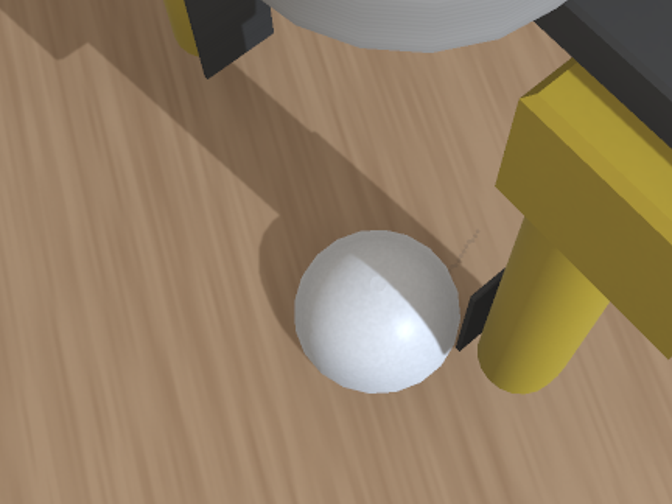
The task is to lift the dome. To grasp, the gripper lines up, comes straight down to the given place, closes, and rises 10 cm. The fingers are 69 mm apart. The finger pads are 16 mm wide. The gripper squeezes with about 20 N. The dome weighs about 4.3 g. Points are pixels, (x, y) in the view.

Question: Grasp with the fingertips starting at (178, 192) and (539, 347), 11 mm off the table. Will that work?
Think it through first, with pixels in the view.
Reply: Way in: clear.
The fingers overlap it by 4 mm from their tips.
They meet a corner or a slope.
That's too steep for friction to hold.
Answer: No.
